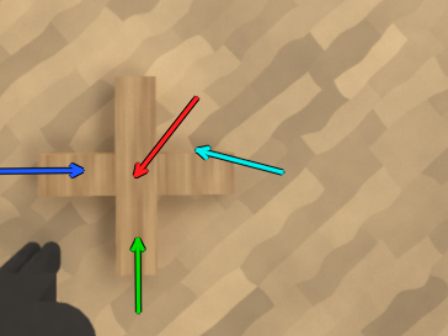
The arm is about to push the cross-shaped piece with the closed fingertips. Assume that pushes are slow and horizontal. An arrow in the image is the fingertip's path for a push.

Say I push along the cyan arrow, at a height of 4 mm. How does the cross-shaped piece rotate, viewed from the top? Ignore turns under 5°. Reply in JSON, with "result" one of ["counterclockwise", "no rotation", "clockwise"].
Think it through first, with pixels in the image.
The push goes from (282, 172) to (197, 150).
In the image, it goes mostly left.
The center of mass is at (136, 173).
The push's line passes above the center of mass.
Pushing left, above the center of mass, turns it counterclockwise.
Answer: {"result": "counterclockwise"}
